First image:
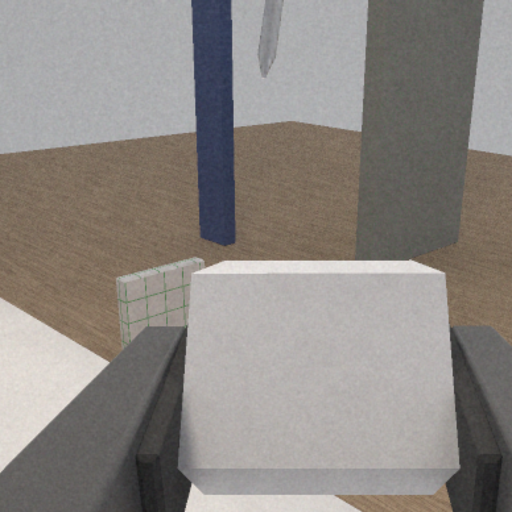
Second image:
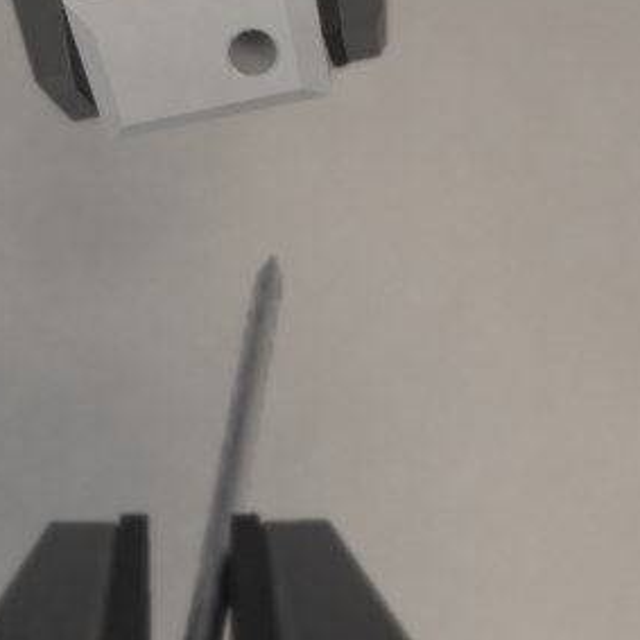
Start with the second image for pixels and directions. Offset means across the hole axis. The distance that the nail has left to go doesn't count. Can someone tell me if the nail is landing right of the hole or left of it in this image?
It's landing right of it.
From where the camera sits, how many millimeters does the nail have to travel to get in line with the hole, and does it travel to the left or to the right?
2.1 mm, to the left
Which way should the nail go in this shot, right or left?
It should go left.
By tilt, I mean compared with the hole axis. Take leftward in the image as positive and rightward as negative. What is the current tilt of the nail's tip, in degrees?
-6°
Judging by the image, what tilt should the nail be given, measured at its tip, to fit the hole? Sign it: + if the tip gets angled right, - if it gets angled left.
-6°
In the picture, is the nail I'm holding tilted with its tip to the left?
No
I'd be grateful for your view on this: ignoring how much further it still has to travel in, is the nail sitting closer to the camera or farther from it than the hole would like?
farther
